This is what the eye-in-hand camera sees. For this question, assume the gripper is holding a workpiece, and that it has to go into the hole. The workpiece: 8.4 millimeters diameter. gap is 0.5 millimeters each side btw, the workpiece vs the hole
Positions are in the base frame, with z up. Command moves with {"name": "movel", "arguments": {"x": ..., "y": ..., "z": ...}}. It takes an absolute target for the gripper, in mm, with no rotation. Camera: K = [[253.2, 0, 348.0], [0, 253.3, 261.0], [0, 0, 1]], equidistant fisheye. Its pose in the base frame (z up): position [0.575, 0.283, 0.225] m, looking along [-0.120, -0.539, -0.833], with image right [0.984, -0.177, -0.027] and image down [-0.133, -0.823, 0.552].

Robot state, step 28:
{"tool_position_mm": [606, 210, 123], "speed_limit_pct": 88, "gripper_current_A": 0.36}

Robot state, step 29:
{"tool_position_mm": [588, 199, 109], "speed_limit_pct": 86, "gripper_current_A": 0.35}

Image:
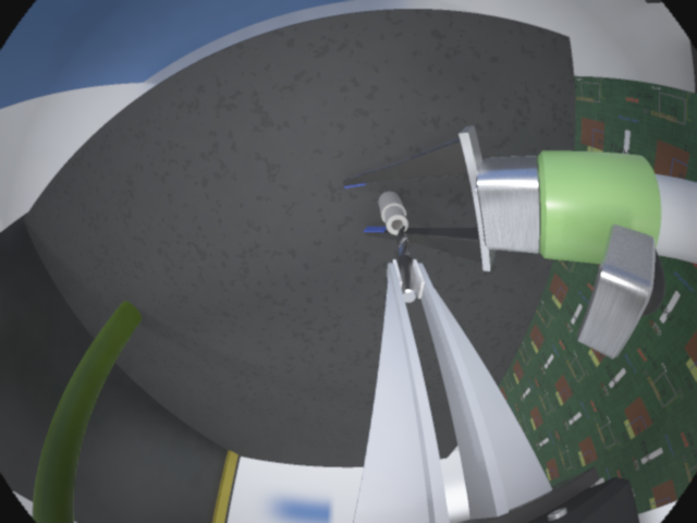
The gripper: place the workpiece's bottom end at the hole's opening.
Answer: {"name": "movel", "arguments": {"x": 586, "y": 199, "z": 101}}
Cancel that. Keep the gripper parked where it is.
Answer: {"name": "movel", "arguments": {"x": 588, "y": 199, "z": 109}}
